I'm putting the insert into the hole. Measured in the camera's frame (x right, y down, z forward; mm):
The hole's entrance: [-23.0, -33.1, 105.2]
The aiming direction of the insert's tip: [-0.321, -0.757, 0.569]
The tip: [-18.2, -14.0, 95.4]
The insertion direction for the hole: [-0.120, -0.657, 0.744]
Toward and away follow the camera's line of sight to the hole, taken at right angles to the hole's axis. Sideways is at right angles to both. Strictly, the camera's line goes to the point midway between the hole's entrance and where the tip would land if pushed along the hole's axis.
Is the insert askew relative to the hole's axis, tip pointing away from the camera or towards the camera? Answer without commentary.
towards

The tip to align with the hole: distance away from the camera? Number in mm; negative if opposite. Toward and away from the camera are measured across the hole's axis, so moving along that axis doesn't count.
-7.1

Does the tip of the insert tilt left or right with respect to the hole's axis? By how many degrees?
14 degrees left

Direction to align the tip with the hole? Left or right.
left
